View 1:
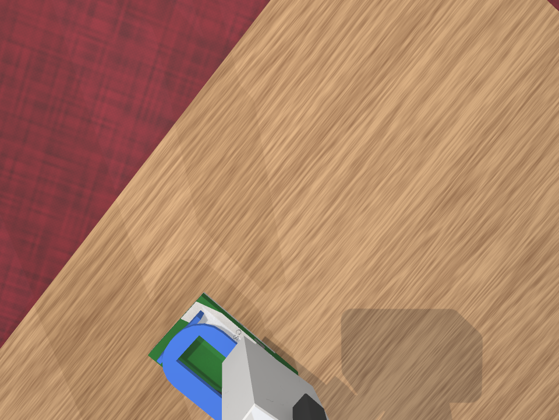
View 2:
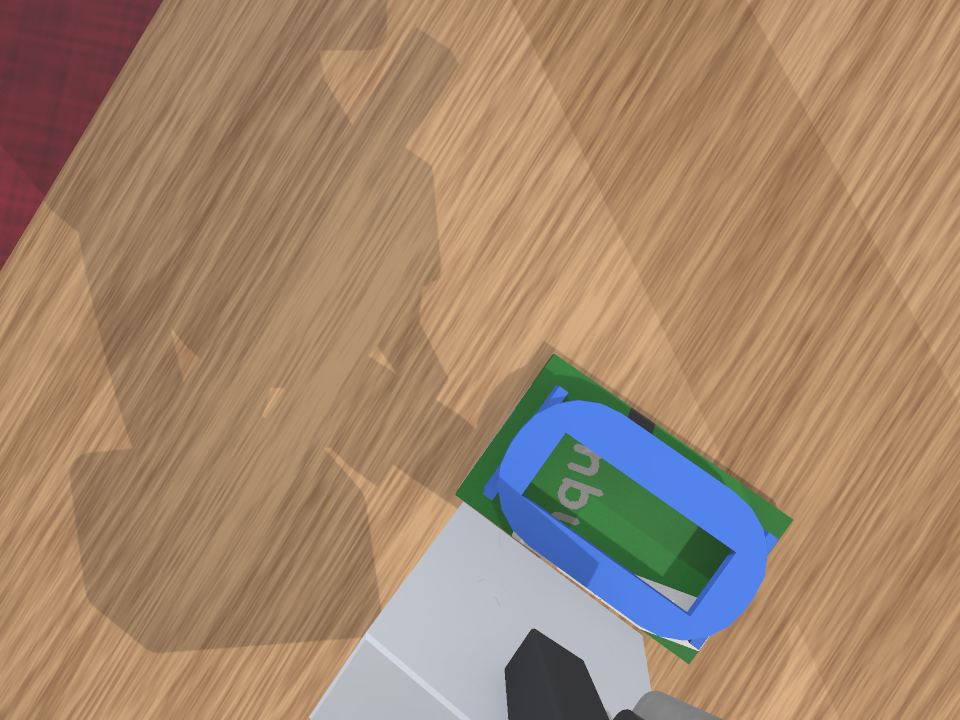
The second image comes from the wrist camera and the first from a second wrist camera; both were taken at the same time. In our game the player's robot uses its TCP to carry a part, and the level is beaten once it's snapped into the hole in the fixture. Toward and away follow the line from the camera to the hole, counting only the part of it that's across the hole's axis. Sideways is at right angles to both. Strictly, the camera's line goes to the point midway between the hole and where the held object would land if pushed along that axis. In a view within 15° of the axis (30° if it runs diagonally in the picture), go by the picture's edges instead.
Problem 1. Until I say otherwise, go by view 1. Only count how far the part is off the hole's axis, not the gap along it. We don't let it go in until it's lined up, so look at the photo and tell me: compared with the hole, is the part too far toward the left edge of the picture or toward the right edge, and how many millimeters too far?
Toward the right edge, 25.9 mm

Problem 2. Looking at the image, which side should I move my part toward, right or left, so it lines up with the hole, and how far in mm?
Left, 25.9 mm

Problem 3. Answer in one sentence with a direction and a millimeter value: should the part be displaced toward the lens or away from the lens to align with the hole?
It should be displaced 13.8 mm away from the lens.

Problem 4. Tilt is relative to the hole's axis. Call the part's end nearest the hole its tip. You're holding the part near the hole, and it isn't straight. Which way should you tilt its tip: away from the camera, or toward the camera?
toward

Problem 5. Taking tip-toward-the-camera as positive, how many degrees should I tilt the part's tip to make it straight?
5 degrees

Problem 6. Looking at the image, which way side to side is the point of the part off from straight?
Left

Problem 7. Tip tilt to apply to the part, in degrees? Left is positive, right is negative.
-10°
